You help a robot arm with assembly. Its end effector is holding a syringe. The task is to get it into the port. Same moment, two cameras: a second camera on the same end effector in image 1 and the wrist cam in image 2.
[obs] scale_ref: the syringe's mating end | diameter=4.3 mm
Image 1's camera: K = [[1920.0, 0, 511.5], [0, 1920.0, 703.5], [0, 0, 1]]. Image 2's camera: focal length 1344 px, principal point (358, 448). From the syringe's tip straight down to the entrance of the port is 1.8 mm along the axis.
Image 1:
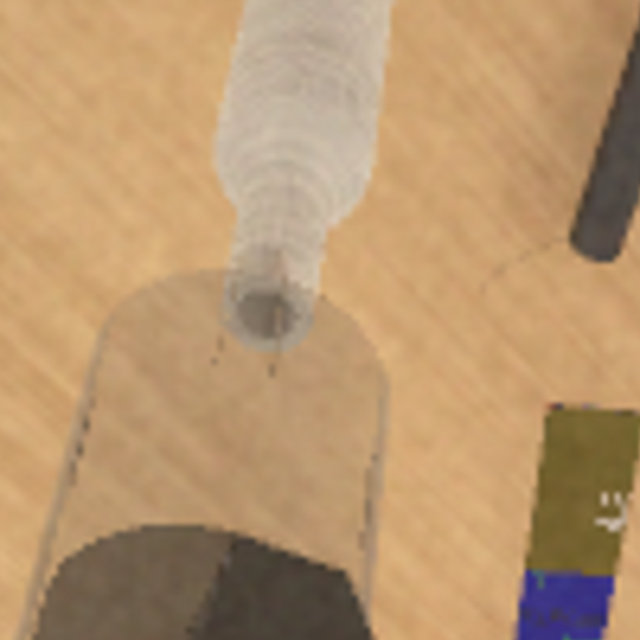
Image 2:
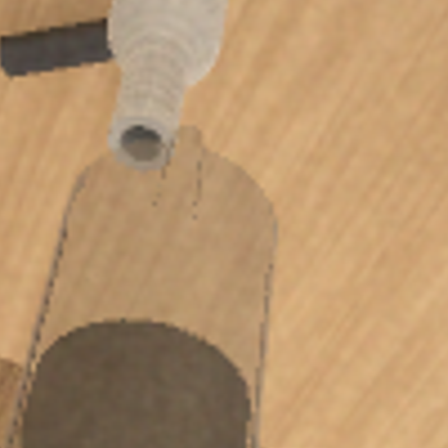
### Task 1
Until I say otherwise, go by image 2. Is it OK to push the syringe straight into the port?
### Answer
Not yet. Move the syringe 4.8 mm to the left and 3.4 mm away from the viewer. Then slide it straight in.
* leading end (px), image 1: (263, 264)
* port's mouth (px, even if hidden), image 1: (266, 314)
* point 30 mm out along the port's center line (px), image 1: (219, 587)
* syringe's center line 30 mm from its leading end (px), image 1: (213, 541)
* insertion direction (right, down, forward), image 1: [0.02, -0.74, 0.67]
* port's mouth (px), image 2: (141, 144)
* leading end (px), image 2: (188, 138)
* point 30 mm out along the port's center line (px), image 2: (100, 334)
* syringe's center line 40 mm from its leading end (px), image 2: (140, 411)
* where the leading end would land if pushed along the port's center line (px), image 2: (190, 128)
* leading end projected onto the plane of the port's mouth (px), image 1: (265, 250)
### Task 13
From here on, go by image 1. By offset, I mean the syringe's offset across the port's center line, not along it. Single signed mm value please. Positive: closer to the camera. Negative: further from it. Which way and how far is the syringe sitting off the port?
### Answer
5.8
